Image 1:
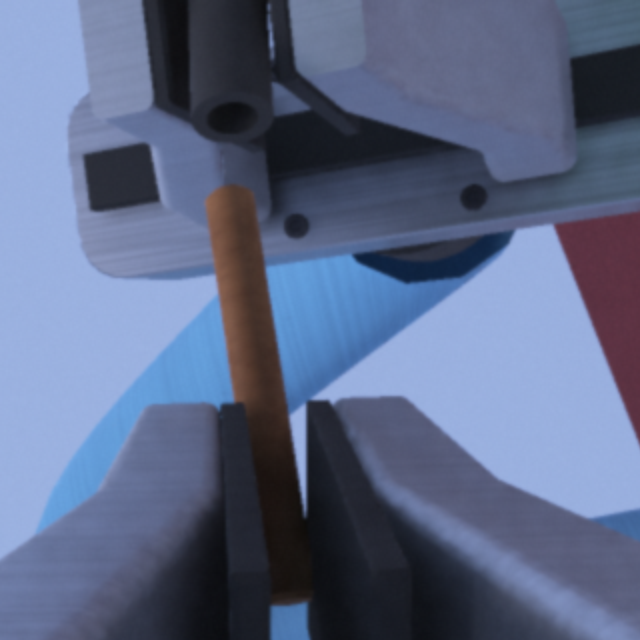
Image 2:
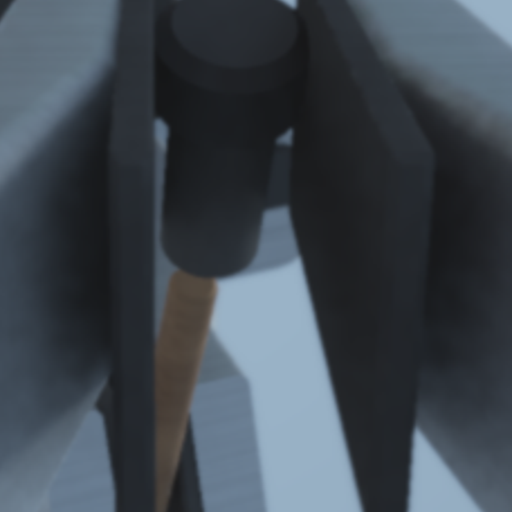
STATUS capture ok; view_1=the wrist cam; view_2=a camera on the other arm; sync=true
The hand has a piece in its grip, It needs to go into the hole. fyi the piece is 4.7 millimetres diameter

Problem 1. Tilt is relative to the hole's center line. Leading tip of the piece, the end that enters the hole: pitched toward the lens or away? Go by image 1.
Toward the lens

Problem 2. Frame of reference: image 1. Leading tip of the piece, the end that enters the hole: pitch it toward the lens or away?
Away

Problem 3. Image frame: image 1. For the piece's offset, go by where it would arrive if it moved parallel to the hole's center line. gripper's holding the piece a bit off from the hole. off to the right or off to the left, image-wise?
to the left

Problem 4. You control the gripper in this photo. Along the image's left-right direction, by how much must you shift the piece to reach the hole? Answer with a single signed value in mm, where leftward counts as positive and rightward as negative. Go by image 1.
-0.6 mm

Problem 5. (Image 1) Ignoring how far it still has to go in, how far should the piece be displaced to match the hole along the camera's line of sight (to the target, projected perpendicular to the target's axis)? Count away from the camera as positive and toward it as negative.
+3.8 mm

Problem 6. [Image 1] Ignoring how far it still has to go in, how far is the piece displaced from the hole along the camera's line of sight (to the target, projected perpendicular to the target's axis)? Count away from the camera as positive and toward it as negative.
-3.8 mm

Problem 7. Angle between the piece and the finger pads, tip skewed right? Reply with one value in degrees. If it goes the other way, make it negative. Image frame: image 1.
-6
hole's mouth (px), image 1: (232, 118)
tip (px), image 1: (228, 194)
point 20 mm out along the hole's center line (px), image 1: (239, 296)
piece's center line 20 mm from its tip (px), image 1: (259, 392)
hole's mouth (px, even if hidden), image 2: (209, 238)
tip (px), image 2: (194, 282)
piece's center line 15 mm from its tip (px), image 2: (172, 381)
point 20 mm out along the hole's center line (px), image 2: (193, 370)
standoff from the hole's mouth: 11.2 mm
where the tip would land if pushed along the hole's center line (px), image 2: (203, 203)
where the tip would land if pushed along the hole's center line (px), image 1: (225, 94)
